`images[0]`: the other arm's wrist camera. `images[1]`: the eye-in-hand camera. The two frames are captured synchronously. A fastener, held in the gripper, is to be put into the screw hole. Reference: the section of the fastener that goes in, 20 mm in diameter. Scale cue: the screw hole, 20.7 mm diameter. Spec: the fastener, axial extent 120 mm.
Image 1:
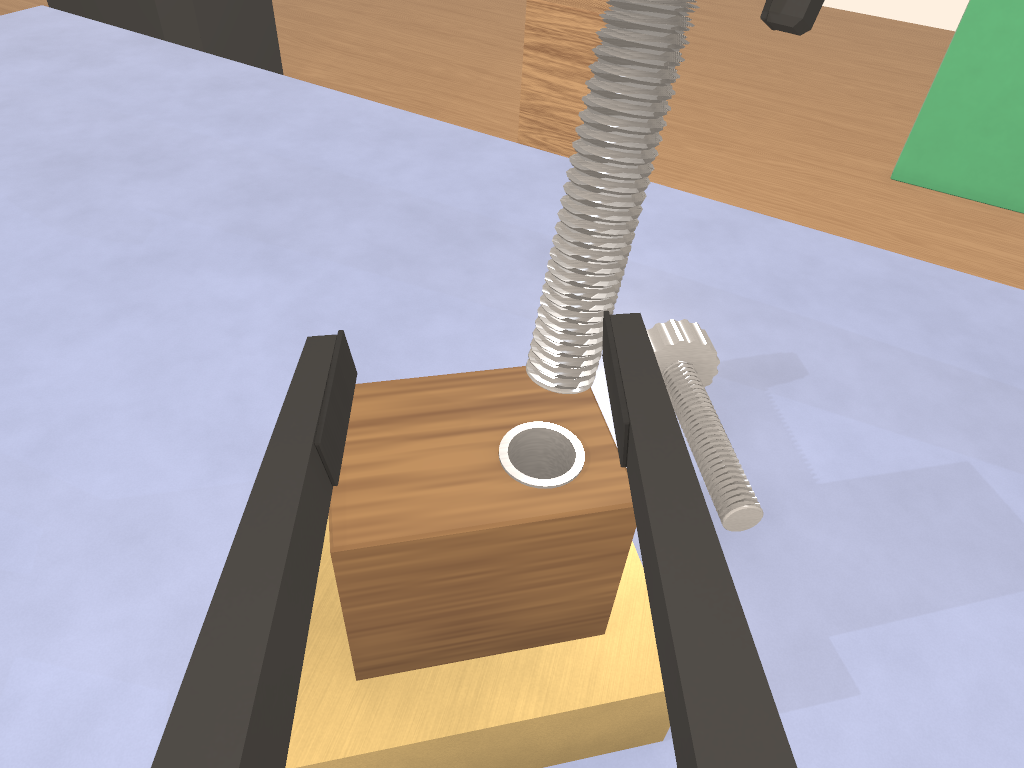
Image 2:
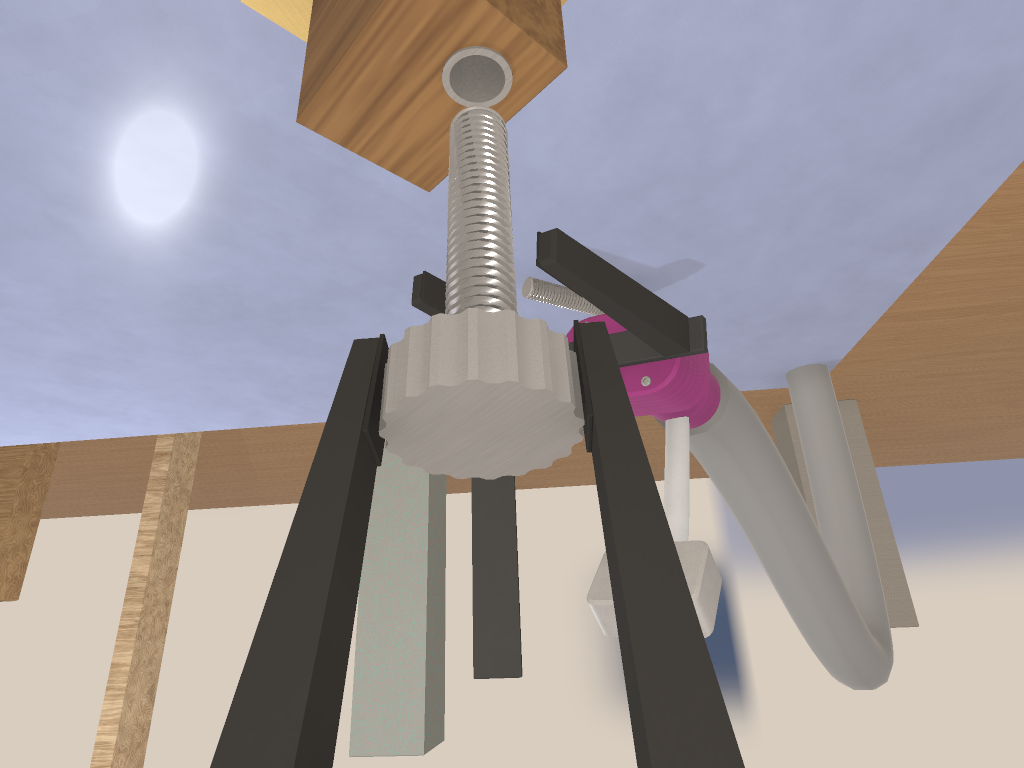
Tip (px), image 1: (559, 375)
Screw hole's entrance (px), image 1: (541, 452)
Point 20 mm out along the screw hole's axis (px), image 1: (547, 405)
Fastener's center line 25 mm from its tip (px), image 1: (579, 295)
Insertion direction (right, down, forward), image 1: [-0.06, 0.73, 0.68]
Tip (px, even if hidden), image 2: (478, 130)
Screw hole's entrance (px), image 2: (477, 79)
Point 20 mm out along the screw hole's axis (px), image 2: (478, 120)
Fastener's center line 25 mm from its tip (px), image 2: (479, 176)
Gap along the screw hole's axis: 28.9 mm
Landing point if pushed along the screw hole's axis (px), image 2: (477, 70)
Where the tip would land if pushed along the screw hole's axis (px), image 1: (549, 445)
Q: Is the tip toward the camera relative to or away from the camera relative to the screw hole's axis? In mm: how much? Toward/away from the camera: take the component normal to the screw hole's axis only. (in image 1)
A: Away, 3.4 mm
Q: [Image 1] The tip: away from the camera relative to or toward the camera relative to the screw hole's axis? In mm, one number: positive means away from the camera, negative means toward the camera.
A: +3.4
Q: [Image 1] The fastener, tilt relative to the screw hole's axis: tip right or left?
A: Left
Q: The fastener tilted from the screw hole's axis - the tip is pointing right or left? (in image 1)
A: Left
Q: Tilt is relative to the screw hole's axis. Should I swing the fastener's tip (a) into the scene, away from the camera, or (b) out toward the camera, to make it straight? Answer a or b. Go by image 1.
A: a
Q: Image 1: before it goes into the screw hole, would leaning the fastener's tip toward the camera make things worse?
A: yes
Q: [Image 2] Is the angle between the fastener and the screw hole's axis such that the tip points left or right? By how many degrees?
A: Right, 0.2°
